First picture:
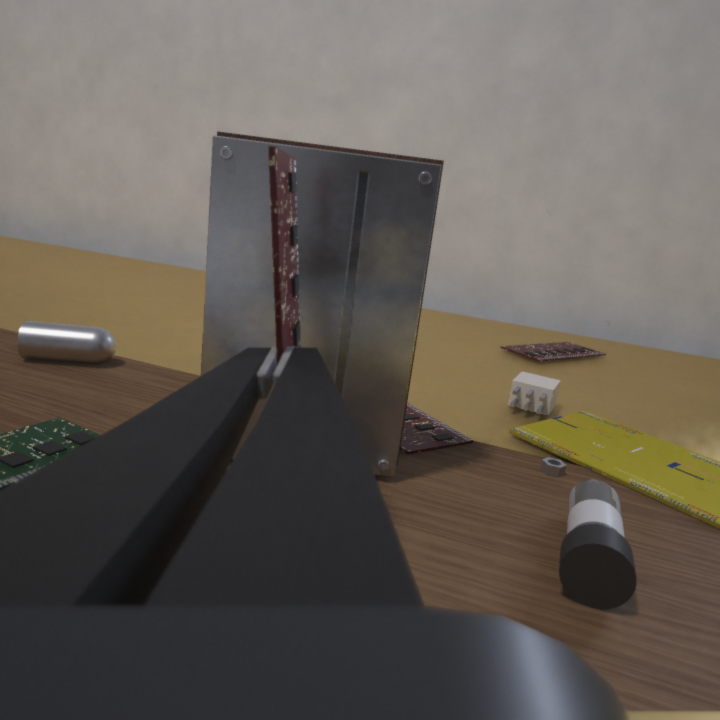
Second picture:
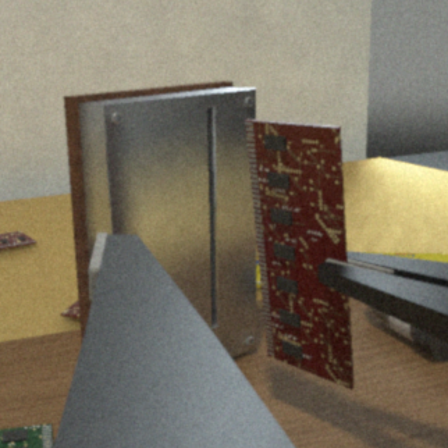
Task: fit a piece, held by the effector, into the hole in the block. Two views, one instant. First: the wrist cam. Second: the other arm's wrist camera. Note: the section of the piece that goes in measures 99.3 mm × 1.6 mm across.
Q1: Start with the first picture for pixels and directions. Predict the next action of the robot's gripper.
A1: Twist the piece 7° clockwise, as seen from its tail end. Shift the piece 15.1 mm right and 2.5 mm down in the image. Then push it straight in.
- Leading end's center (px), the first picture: (297, 323)
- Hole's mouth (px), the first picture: (348, 307)
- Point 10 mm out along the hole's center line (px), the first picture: (347, 312)
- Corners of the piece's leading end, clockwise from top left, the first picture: (290, 167), (295, 167), (304, 460), (299, 460)
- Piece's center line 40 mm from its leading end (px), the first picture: (281, 357)
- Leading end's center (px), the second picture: (258, 244)
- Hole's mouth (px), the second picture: (213, 221)
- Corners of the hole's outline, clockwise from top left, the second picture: (208, 110), (213, 109), (217, 322), (212, 324)
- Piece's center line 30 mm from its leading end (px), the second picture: (317, 259)
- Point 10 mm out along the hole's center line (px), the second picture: (228, 224)
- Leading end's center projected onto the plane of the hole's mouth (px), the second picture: (187, 226)
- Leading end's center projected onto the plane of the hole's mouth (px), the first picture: (309, 301)
